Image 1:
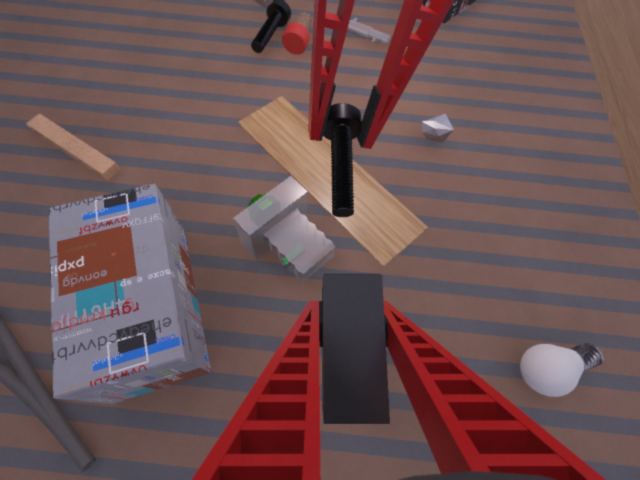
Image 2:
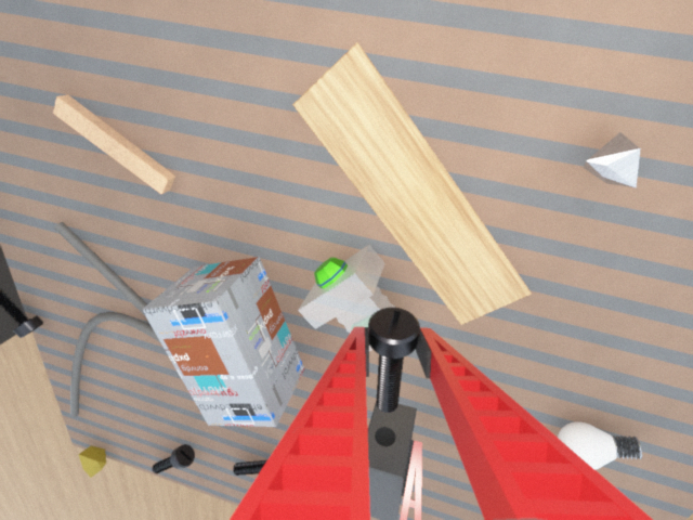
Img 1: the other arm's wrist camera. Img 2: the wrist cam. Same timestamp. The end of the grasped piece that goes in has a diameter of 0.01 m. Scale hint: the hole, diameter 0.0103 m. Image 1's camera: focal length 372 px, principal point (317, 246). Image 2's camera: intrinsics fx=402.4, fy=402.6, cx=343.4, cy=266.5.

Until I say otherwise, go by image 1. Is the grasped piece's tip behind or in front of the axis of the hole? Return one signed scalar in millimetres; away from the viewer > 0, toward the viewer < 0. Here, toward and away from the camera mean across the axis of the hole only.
-1.8
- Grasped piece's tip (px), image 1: (343, 213)
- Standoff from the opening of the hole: 29.9 mm
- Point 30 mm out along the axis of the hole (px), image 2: (388, 400)
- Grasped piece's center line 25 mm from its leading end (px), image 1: (341, 162)
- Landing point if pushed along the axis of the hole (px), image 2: (384, 439)
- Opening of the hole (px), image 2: (385, 436)
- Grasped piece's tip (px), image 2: (387, 403)
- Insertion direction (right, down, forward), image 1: [0.00, 0.95, -0.30]
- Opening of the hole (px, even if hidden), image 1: (344, 282)
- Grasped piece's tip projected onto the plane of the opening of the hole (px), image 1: (344, 281)
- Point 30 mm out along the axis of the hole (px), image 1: (343, 215)
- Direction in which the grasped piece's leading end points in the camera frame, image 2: [0.01, 0.80, 0.61]
